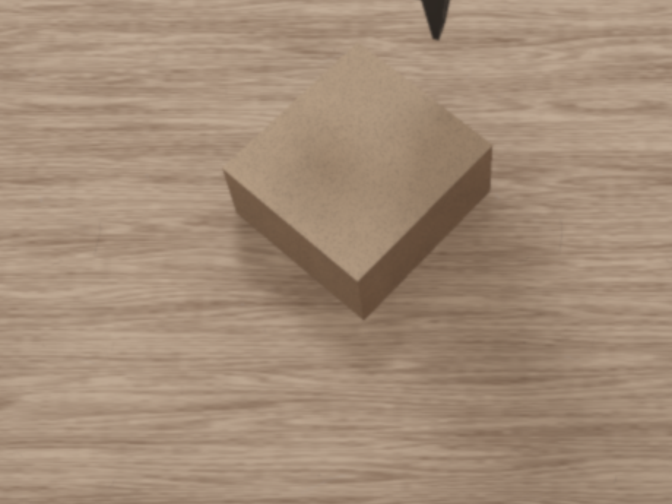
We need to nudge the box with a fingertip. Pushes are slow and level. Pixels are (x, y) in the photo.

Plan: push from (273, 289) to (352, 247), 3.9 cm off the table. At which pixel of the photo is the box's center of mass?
(360, 179)

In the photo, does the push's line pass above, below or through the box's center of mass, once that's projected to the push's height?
Below it

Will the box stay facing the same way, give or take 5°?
No.
